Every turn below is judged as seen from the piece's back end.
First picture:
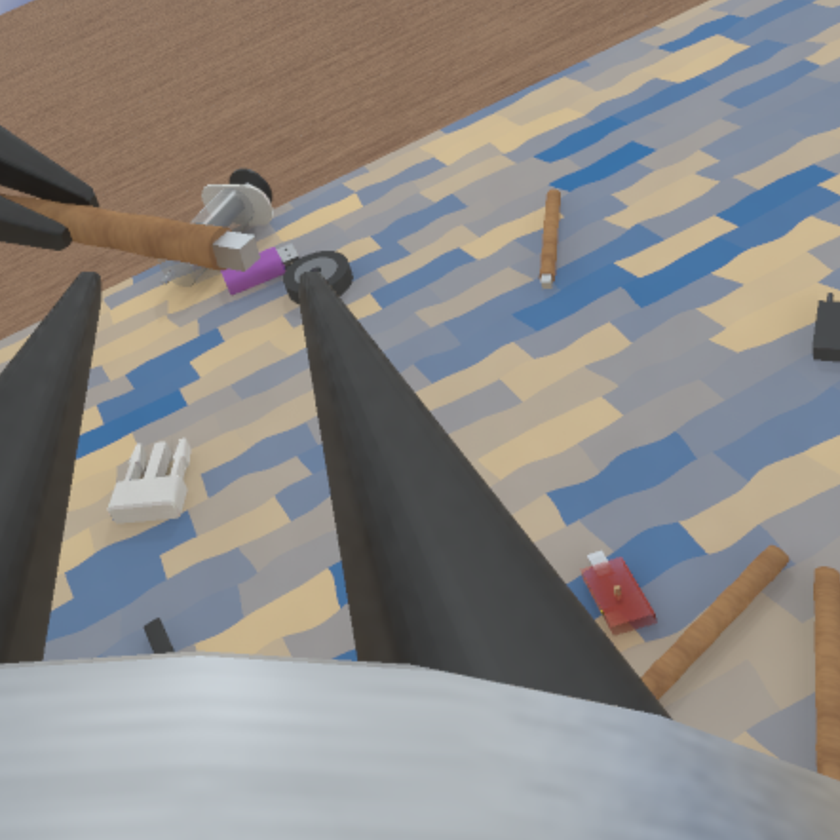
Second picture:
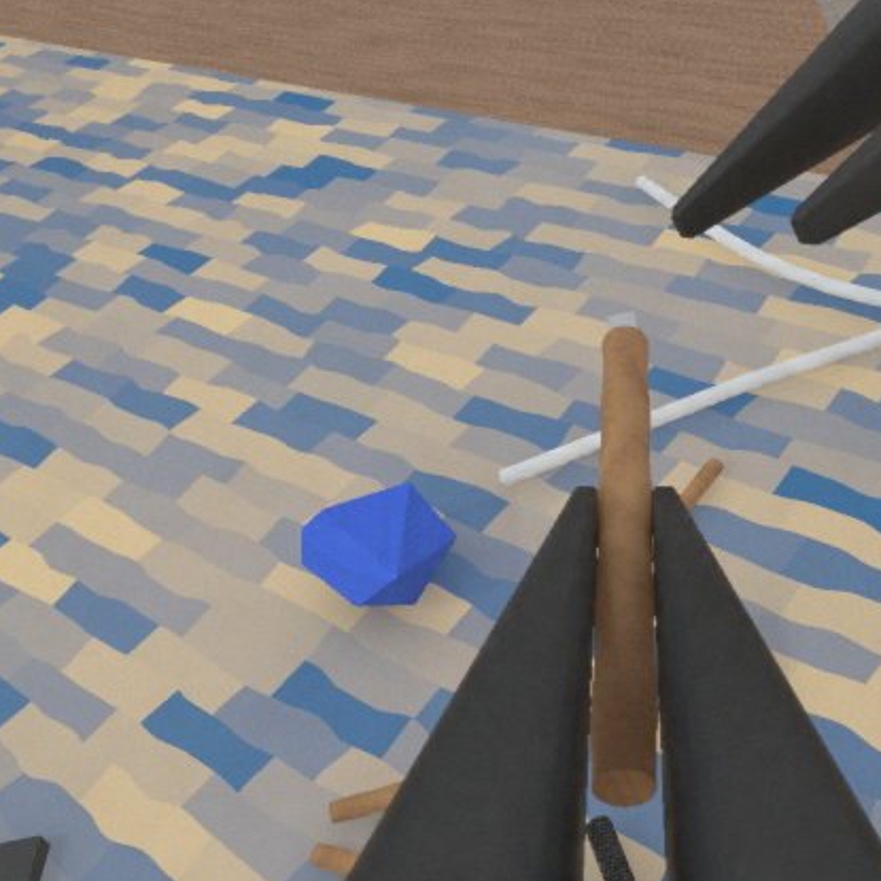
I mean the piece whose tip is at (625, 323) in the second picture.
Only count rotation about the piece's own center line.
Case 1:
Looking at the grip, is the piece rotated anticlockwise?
Yes
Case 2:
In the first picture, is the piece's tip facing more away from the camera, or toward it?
Toward
